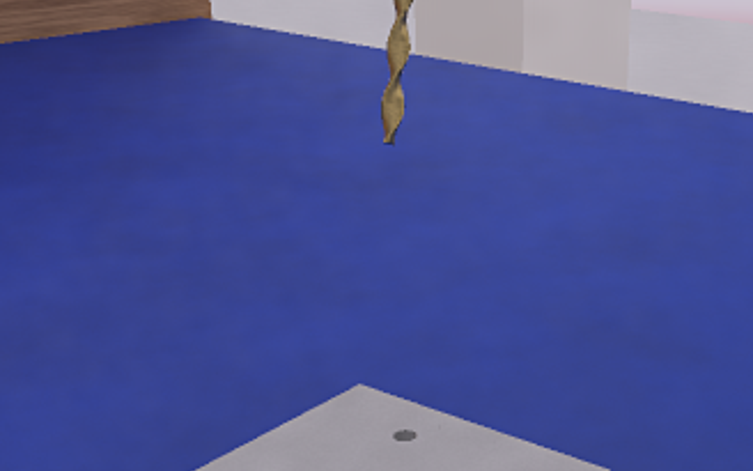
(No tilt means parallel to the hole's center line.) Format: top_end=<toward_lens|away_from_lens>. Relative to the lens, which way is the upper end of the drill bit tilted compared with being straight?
top_end=away_from_lens
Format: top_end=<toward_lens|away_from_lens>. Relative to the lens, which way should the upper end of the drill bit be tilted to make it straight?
top_end=toward_lens
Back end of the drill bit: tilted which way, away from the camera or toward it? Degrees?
Away from the camera, 21°
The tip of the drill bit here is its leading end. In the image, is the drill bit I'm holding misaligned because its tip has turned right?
No
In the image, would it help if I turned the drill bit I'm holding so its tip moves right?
Yes
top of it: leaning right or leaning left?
right
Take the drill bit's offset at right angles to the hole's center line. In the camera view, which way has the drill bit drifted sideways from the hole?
To the left
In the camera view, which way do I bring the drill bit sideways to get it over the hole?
To the right
